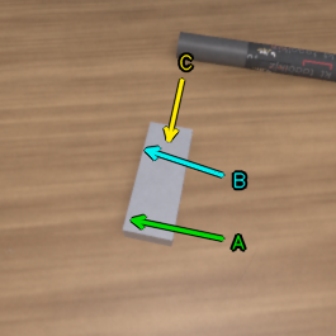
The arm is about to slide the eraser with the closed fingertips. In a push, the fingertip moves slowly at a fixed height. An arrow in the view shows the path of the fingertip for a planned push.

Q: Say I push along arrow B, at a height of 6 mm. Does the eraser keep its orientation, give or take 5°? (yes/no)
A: no
